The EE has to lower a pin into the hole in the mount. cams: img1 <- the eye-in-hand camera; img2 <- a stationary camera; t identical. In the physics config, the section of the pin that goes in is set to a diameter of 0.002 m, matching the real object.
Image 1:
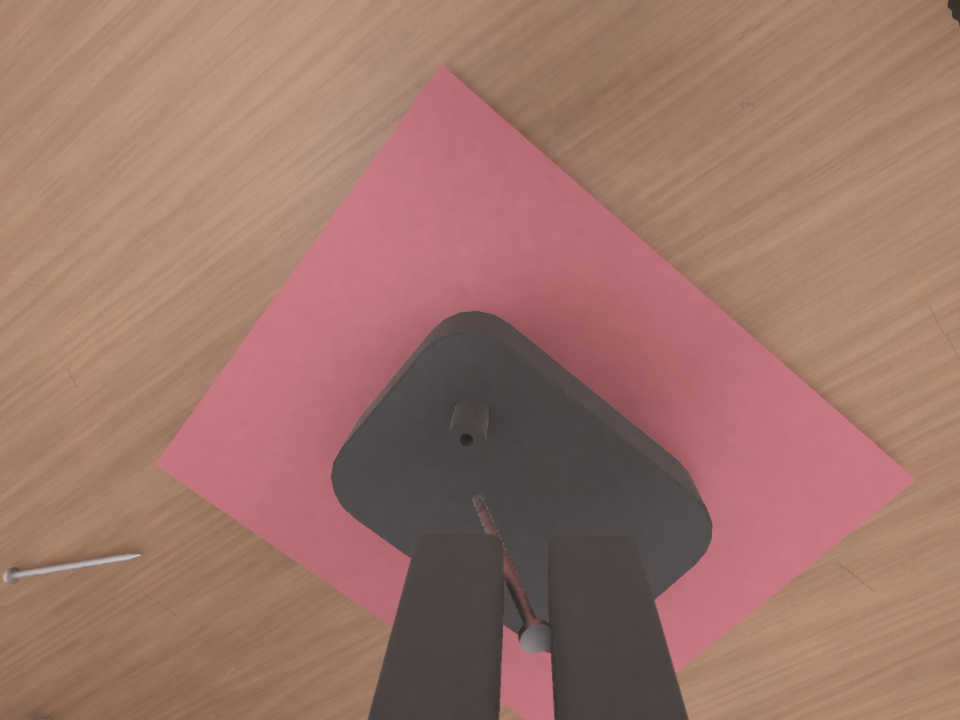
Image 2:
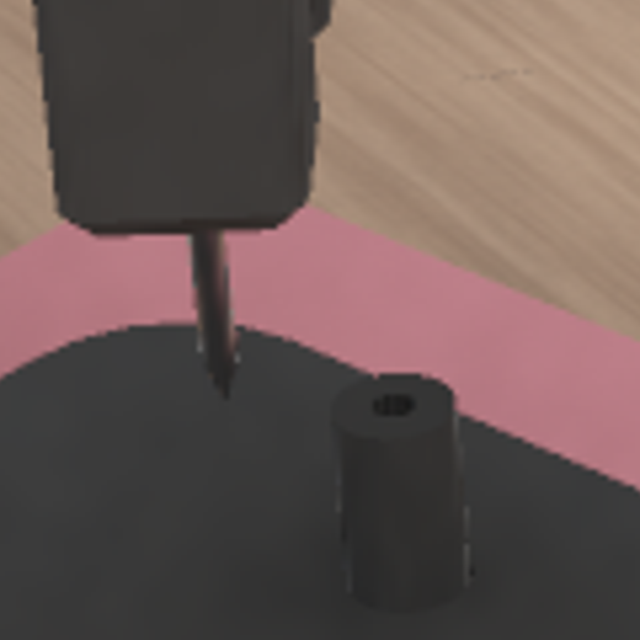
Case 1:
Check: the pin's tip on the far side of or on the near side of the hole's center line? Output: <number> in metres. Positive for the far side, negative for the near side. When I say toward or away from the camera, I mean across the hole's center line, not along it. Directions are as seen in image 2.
-0.0003
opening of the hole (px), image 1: [466, 440]
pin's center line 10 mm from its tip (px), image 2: [210, 272]
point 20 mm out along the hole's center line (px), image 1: [455, 499]
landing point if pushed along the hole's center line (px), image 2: [228, 423]
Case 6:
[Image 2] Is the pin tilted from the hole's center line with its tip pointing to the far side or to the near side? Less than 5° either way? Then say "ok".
far side
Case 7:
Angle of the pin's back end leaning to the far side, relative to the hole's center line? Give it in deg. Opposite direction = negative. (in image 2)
-16.0
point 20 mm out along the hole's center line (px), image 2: [365, 90]
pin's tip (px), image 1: [474, 490]
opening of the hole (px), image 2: [393, 405]
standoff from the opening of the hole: 0.0018 m
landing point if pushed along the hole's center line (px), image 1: [474, 485]
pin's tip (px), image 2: [225, 396]
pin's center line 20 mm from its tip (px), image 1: [501, 553]
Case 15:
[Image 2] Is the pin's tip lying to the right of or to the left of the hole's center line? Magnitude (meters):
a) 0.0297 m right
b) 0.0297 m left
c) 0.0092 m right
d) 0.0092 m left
d
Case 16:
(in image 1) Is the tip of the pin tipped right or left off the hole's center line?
left
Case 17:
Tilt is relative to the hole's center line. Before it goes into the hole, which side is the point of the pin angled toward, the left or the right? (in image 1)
It's angled toward the left.
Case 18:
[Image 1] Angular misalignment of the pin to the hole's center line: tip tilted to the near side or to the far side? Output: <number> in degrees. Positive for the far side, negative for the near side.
+4.0
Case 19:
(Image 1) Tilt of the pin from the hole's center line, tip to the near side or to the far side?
far side
